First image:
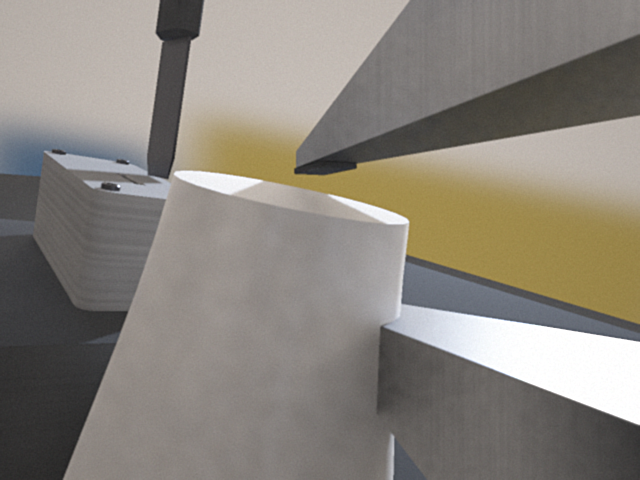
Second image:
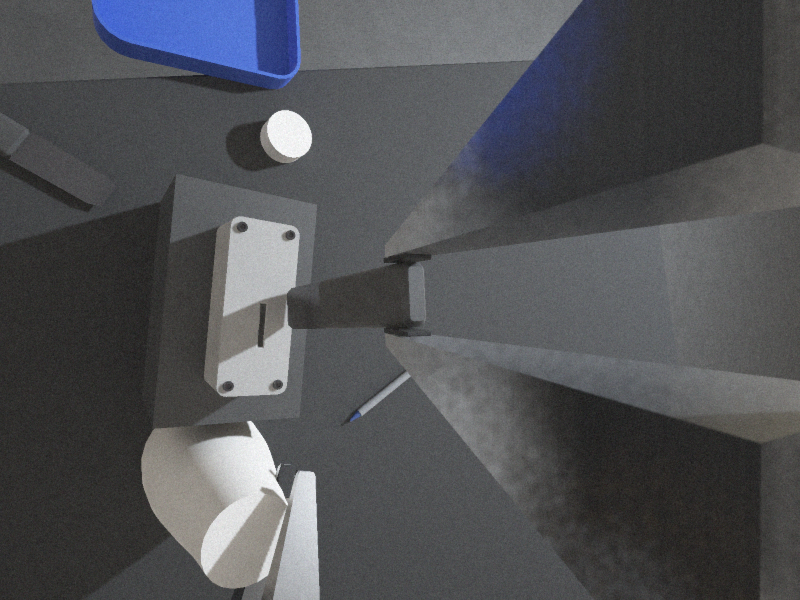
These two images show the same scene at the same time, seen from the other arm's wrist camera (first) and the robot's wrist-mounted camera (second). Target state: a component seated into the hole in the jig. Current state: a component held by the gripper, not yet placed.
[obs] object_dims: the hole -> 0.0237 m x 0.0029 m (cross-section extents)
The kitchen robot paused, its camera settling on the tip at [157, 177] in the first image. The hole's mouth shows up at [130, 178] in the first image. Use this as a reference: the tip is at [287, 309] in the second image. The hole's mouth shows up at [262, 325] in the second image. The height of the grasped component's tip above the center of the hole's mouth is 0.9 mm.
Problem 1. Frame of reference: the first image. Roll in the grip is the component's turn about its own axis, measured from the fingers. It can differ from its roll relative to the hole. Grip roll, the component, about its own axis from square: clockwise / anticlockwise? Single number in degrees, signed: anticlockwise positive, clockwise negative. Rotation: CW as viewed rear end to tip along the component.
0
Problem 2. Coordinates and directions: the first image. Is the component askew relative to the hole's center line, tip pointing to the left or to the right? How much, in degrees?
Right, 1°
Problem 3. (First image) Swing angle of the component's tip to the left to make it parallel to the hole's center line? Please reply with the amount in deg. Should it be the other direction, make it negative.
1
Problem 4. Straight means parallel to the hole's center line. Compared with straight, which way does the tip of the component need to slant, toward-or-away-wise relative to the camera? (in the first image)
Away from the camera
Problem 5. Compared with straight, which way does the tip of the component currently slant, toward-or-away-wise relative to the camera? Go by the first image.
Toward the camera
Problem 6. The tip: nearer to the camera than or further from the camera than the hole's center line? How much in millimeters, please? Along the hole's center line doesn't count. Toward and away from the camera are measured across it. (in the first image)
Further, 13.4 mm
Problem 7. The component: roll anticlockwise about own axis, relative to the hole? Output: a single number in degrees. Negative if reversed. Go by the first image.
5
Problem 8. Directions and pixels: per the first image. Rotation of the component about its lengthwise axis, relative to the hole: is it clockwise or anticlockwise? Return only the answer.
Anticlockwise
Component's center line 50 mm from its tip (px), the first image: [175, 44]
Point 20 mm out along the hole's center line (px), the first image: [138, 122]
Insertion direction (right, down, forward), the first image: [-0.21, 0.97, 0.15]
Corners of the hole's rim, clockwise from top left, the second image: [261, 303], [266, 303], [262, 347], [257, 347]
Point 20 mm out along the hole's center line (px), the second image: [274, 328]
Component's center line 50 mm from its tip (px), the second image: [326, 304]
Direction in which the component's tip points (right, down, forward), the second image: [-0.57, 0.06, 0.82]
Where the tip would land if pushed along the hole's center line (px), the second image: [287, 309]
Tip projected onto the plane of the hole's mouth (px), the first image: [157, 179]
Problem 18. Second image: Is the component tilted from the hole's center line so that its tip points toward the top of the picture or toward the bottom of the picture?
Down
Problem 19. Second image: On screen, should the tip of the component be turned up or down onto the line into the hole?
up
